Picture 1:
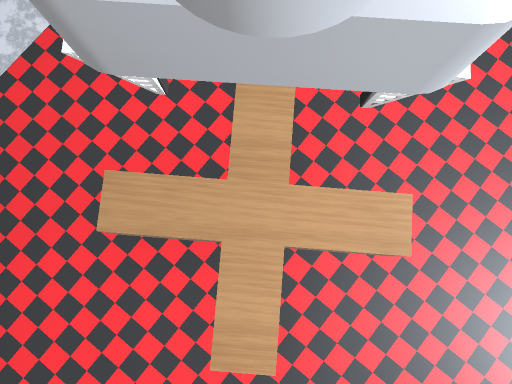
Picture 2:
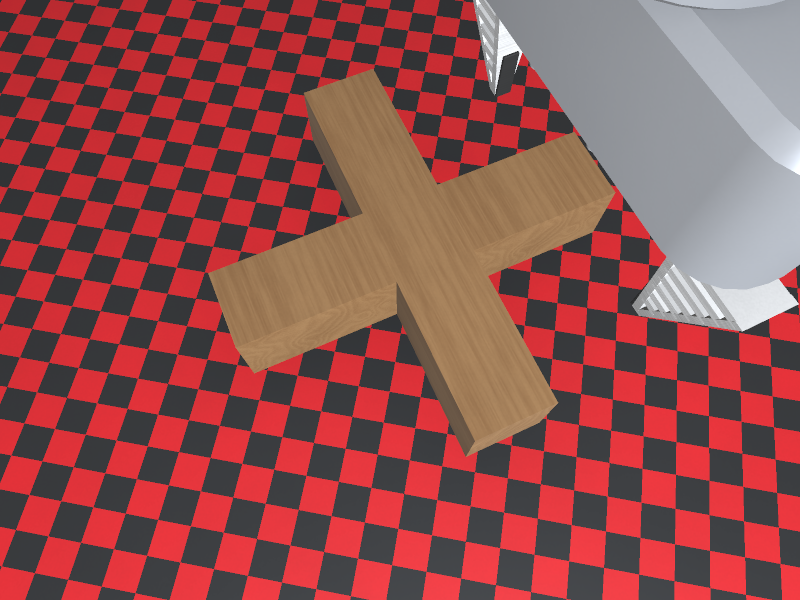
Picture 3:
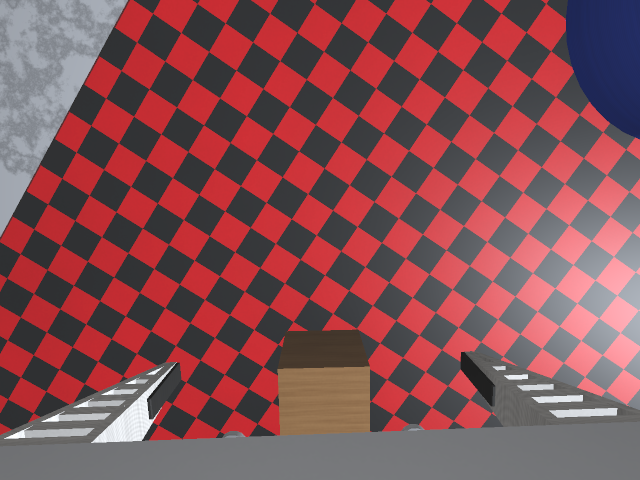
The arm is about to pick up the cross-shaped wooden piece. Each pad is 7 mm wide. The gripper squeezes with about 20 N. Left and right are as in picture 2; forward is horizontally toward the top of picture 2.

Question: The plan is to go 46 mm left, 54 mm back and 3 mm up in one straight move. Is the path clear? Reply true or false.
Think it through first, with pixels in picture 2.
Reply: Path of the gripper's tip: (565, 189) to (453, 313)
Height above the table: 14 mm to 18 mm
After 50 mm, a finger hits the cross-shaped wooden piece at (405, 130).
Answer: false
